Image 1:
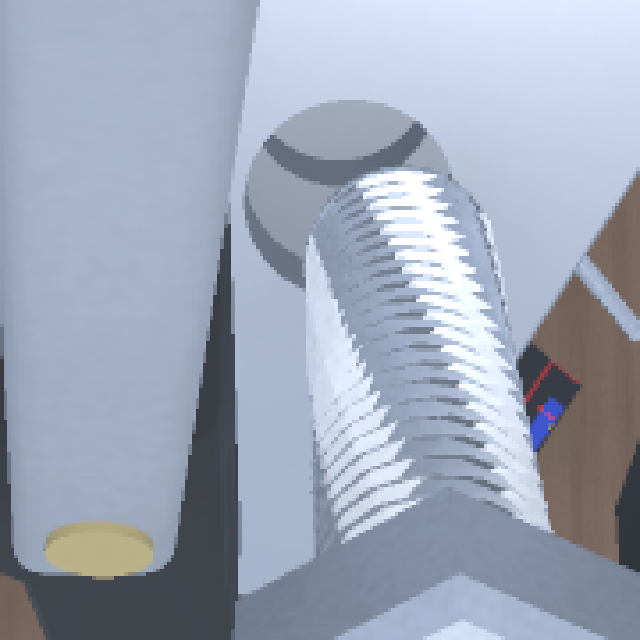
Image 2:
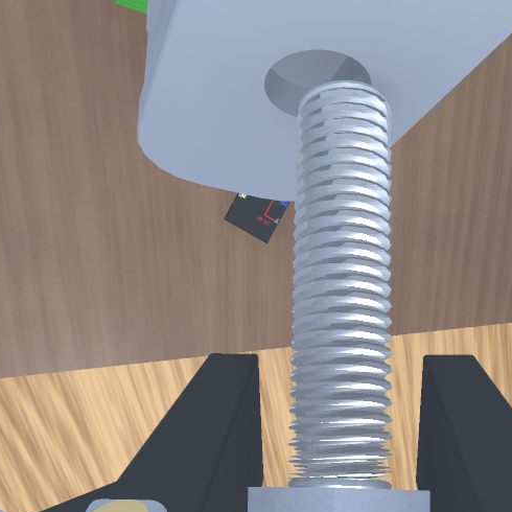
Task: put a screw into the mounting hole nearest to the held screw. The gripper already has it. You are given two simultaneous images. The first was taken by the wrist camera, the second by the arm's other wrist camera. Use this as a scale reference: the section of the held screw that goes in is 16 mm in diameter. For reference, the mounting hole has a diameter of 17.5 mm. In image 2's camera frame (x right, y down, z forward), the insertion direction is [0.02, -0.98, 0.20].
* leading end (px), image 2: (343,108)
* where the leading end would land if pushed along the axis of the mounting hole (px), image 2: (343,102)
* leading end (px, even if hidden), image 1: (399,251)
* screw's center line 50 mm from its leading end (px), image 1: (434,574)
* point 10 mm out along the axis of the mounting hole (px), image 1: (352,252)
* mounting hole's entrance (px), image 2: (317,87)
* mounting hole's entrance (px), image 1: (349,201)
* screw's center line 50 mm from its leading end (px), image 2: (340,401)
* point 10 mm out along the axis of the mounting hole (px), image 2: (316,143)

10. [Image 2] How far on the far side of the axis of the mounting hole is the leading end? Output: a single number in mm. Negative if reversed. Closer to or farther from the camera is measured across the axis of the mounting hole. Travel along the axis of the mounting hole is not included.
+3.8

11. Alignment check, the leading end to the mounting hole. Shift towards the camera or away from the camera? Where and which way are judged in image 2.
towards
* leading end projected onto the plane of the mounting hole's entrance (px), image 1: (398,245)
